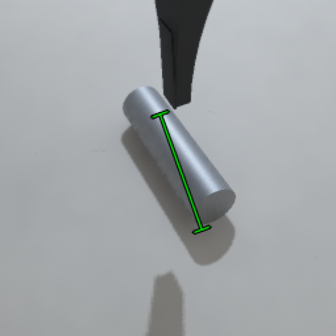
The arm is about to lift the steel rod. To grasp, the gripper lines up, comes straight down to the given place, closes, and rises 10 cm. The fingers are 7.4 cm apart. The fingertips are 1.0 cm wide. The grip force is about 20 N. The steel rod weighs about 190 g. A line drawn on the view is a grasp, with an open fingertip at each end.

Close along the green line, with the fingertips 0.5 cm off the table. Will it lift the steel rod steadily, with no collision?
No.
